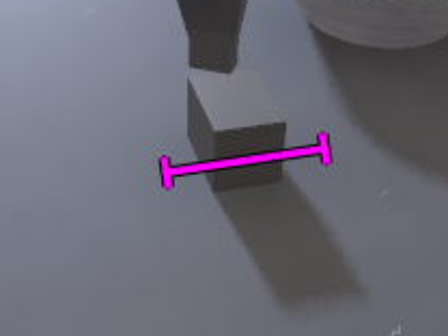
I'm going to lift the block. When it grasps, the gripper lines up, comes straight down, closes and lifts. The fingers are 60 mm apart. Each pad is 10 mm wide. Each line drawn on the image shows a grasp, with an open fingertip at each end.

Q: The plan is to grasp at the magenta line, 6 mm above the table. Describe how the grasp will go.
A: It's held firmly, and lifts cleanly.
